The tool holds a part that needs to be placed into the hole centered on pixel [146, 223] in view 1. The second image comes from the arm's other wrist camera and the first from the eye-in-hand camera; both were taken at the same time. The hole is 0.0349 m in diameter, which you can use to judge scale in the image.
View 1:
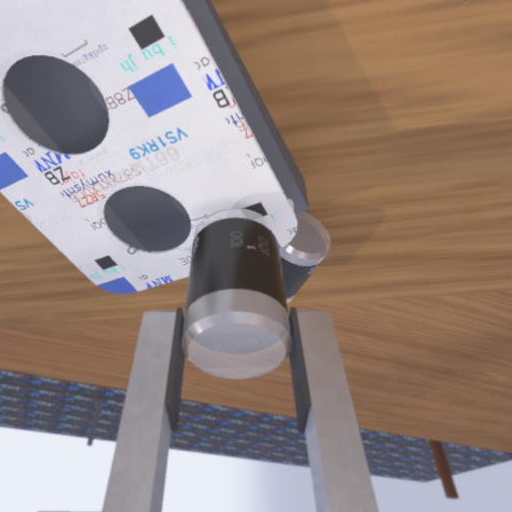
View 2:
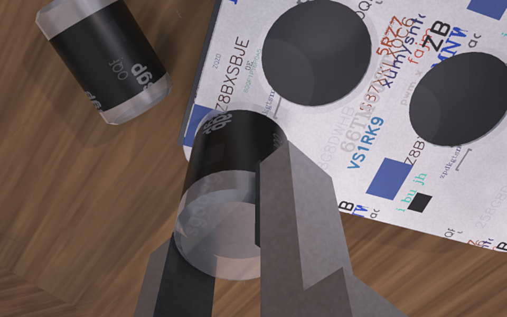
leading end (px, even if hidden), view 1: (235, 237)
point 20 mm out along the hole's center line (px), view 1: (132, 261)
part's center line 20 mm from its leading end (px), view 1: (235, 278)
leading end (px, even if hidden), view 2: (241, 140)
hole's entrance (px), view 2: (317, 57)
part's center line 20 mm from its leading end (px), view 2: (239, 177)
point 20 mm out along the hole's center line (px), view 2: (327, 81)
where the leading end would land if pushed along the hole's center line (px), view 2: (241, 131)
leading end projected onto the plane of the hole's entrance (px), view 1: (236, 225)
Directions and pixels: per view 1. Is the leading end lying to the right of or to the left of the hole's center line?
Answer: right
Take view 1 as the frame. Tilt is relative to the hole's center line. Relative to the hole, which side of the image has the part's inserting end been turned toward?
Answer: Left
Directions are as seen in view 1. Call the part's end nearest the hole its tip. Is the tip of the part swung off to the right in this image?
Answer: No.
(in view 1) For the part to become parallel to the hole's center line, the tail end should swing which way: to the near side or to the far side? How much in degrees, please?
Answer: 2° to the far side
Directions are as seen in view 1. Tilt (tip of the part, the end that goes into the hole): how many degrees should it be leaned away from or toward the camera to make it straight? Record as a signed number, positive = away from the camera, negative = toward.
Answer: -2°
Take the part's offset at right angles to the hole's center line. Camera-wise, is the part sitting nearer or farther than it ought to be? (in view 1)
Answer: nearer
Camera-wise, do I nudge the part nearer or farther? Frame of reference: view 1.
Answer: farther
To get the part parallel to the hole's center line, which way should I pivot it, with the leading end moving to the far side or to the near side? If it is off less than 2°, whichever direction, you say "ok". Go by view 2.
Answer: far side
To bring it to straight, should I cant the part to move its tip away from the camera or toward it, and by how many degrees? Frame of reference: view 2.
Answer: Tip away from the camera, 3°
